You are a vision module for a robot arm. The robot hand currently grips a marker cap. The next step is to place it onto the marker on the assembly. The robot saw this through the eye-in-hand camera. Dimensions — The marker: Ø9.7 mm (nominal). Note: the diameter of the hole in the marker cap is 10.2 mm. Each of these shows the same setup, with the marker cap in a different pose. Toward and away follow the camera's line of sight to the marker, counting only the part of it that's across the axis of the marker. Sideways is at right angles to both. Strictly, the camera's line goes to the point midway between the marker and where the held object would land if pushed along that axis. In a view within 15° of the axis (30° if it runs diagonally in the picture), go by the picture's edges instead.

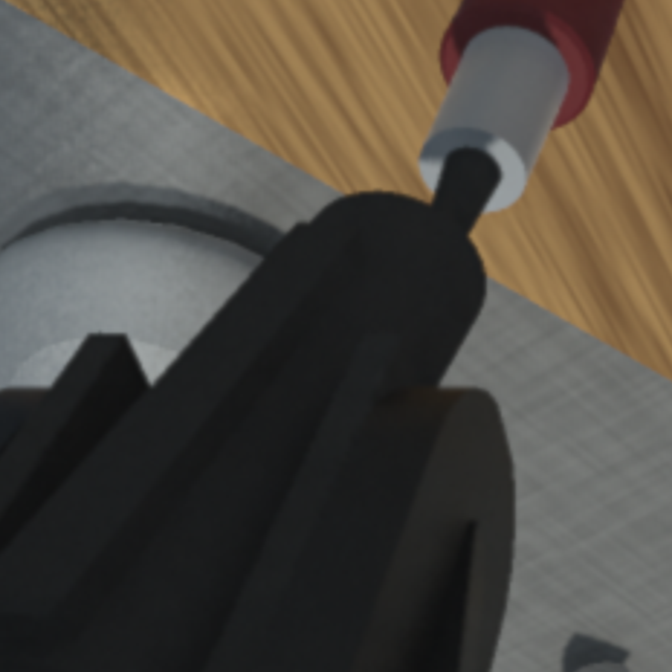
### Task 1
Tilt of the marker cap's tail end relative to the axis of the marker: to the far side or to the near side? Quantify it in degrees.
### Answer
6.2° to the near side
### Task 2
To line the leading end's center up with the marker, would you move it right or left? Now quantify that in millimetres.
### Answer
2.1 mm right
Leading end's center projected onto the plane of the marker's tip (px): (413, 234)
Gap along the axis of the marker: 4.1 mm

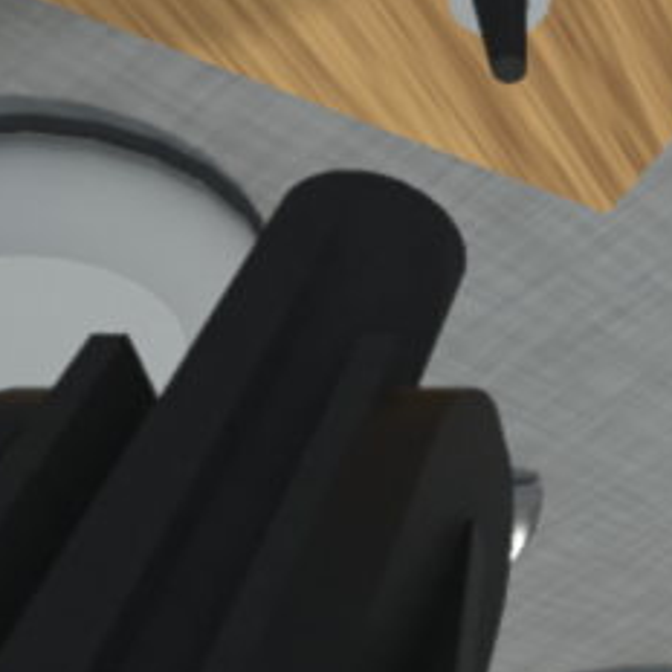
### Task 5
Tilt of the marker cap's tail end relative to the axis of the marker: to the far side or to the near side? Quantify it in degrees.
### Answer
5.7° to the near side
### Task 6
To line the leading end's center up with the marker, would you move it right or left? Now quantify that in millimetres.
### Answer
10.9 mm right
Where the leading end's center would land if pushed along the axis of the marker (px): (370, 86)
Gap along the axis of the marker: 18.1 mm
